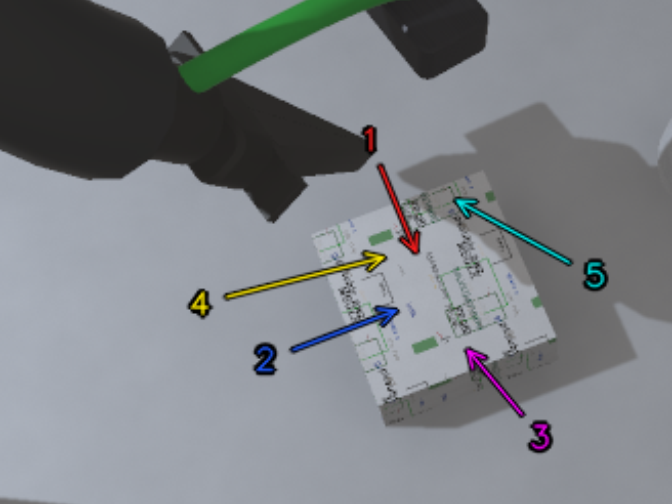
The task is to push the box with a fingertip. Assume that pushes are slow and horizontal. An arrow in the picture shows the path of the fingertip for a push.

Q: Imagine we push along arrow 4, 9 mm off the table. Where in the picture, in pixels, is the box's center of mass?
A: (434, 297)

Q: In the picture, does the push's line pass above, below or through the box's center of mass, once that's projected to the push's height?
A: Above it

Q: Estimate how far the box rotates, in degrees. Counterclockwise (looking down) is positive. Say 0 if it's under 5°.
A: -19
